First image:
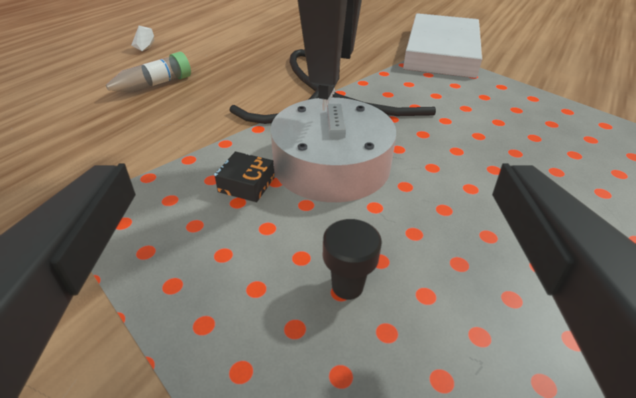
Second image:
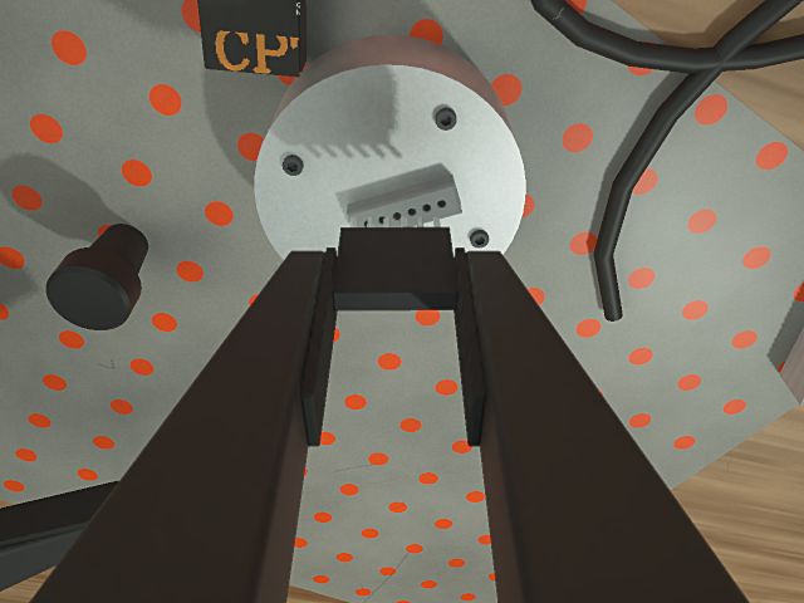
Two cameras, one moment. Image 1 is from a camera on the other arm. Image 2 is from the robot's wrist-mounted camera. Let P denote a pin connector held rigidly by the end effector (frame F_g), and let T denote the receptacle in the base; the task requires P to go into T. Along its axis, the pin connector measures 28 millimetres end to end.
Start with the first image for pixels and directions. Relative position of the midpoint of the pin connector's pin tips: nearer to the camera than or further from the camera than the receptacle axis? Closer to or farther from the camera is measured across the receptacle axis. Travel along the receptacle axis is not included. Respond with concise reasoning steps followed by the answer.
The first image: tip at [328, 101], receptacle at [335, 115]
The second image: tip at [395, 219], receptacle at [404, 214]
Let g be the gap along the axis, d the offset away from the first image's camera, and s the offset to the right in the first image
s ≈ -3.9 mm
In the first image it looks 6.6 mm out along the axis: 0.87 g + 0.5 d + 0.01 s = 6.6
In the second image it looks -1.9 mm across the axis (right is positive): 0.98 d + 0.21 s = -1.9
Solving: g = 8.3 mm, d = -1.1 mm
So: Nearer

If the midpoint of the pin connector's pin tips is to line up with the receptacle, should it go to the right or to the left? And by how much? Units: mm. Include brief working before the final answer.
Tip at [328, 101], receptacle at [335, 115]
Gap along the axis ≈ 8.3 mm
Pushed straight in, it lands at [328, 116]
Its miss has a component of 7.8 px to the left
Scale that way ≈ 2.01 px/mm
Offset = 7.8 / 2.01 = 3.9 mm
So: Right, 3.9 mm

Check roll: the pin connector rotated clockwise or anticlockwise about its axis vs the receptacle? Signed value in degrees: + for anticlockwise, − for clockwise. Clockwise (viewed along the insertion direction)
-18

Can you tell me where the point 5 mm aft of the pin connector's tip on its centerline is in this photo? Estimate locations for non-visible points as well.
[328, 91]

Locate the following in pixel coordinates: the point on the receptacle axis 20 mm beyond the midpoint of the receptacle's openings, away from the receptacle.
[337, 77]

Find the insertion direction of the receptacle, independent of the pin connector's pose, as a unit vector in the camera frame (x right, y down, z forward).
[-0.01, 0.75, 0.66]

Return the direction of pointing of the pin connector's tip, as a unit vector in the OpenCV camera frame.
[-0.01, 0.75, 0.66]

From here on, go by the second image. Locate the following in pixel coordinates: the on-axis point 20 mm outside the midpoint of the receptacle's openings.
[404, 264]

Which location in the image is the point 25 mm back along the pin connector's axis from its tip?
[395, 290]

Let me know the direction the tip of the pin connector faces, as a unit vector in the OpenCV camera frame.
[-0.01, -0.61, 0.79]

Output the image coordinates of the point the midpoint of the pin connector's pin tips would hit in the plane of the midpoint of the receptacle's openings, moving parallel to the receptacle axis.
[395, 200]
